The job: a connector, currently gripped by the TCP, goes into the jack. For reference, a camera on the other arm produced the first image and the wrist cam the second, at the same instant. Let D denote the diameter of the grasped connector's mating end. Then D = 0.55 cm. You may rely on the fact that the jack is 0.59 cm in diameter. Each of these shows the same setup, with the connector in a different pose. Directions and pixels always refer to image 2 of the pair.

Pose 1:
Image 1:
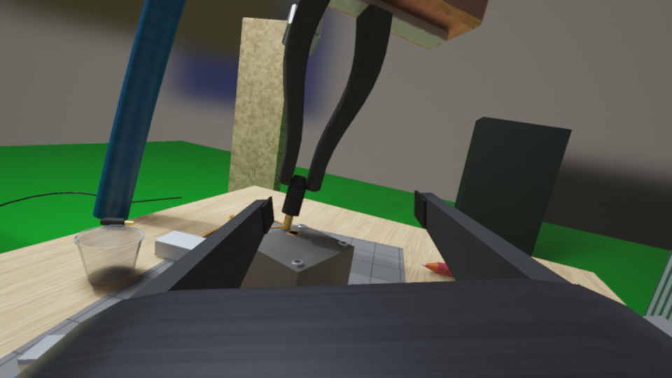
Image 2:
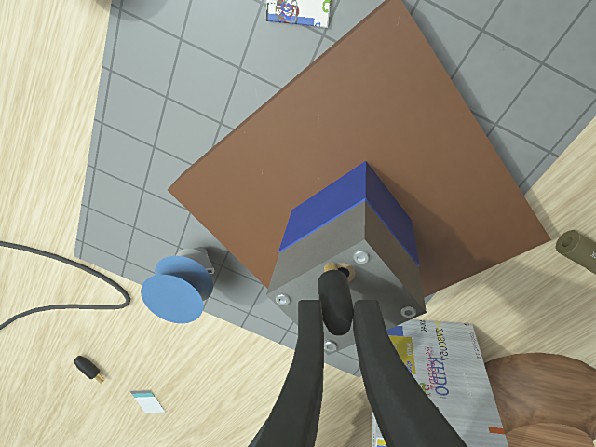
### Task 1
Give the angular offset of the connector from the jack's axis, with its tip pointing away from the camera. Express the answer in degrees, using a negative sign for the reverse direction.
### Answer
+6.0

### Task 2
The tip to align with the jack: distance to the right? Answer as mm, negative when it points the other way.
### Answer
+4.9

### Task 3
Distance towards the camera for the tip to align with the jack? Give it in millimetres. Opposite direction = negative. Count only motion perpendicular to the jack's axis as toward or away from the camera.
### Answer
-2.8

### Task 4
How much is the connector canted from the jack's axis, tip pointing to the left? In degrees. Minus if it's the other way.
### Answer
+8.2

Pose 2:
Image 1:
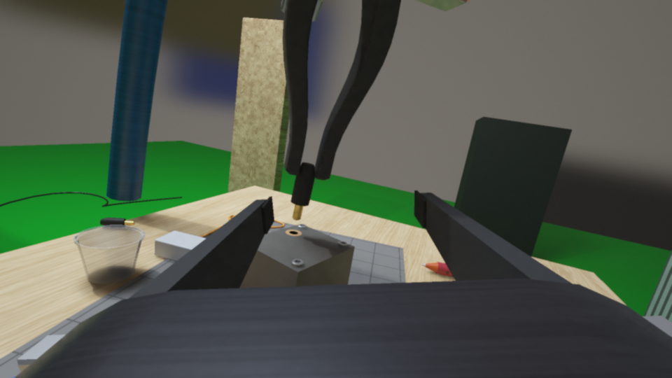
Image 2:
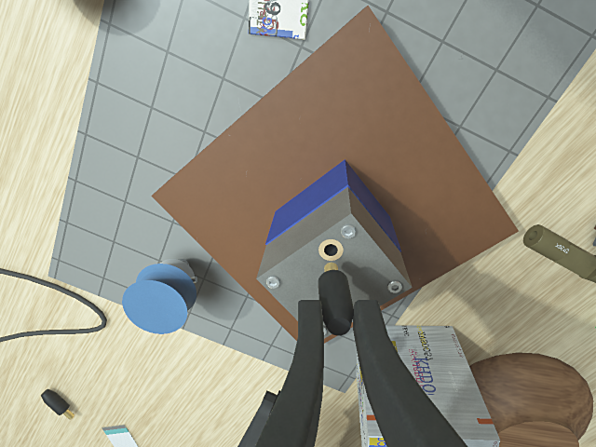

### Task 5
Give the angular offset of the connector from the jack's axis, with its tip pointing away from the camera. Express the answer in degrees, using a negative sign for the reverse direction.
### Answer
-1.2

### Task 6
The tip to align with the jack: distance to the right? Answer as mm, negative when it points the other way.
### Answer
0.0

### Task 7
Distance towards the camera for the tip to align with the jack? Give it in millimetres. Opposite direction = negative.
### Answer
+2.3

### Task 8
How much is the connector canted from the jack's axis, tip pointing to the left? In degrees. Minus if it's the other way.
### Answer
+4.0

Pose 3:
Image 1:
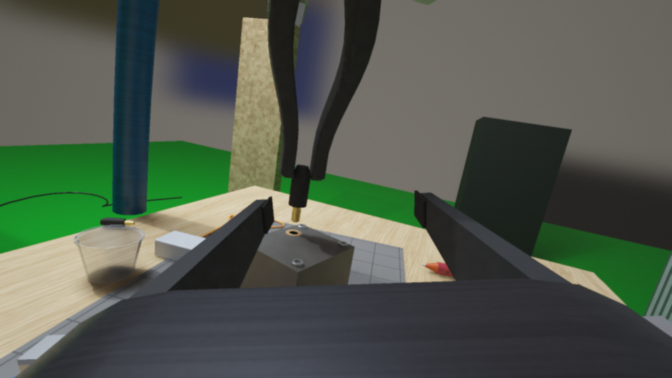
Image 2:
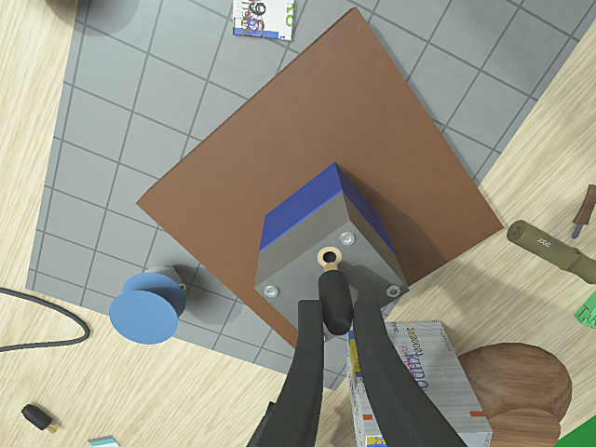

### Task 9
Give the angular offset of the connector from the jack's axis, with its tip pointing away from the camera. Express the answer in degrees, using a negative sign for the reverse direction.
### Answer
0.0

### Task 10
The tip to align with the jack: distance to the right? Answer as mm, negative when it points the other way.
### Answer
0.0

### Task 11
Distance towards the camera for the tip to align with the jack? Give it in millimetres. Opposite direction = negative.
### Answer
0.0

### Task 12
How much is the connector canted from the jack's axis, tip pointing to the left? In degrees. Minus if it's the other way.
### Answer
0.0

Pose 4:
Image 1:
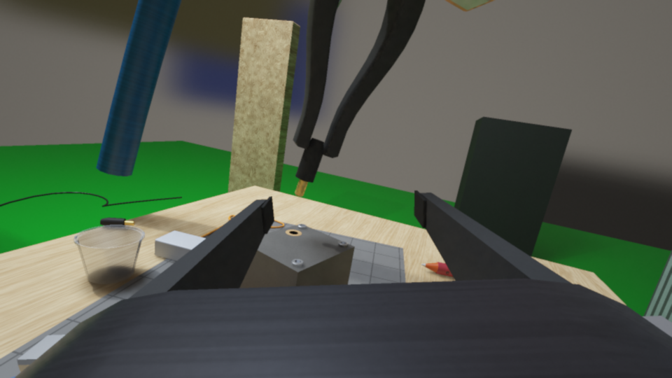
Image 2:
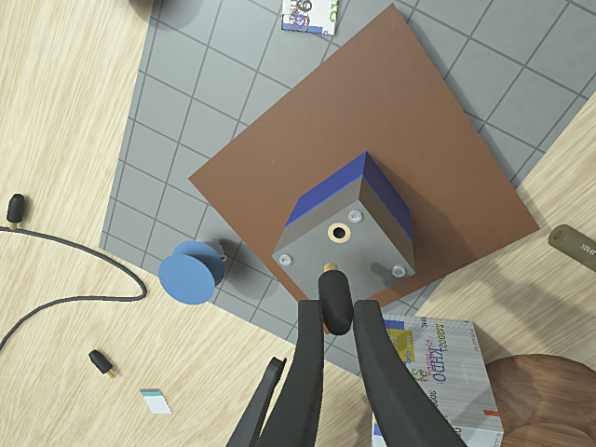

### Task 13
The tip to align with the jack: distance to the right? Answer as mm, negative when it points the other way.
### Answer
+0.2

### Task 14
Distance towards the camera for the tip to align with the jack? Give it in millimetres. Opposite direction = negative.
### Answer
+2.6

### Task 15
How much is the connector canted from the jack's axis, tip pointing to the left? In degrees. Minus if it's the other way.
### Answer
+11.1

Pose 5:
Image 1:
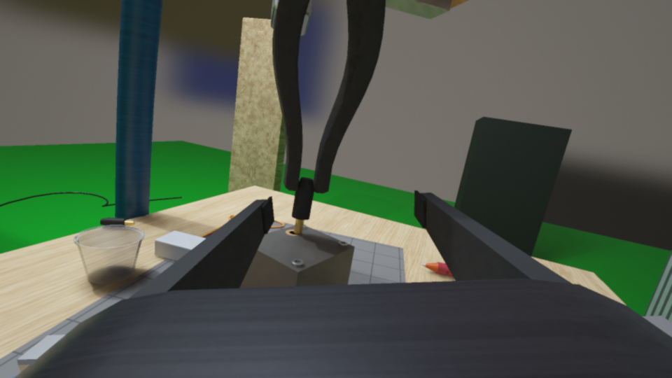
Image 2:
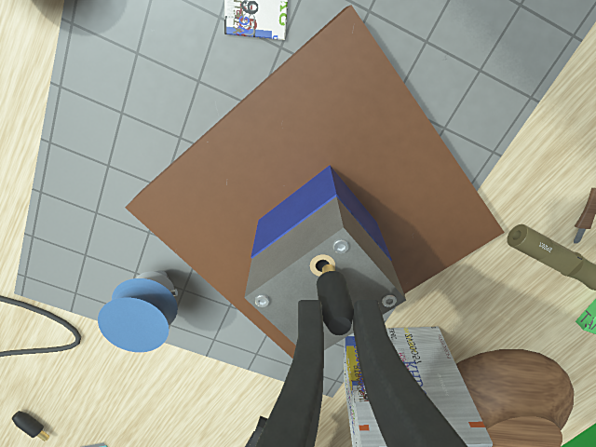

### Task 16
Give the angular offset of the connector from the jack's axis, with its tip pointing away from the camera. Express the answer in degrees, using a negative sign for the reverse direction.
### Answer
+1.7

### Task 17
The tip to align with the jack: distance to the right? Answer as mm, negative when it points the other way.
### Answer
-2.2

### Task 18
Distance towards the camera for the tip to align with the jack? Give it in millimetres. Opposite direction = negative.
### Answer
+1.8

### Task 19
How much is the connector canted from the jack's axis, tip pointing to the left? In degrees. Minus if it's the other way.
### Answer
+2.1
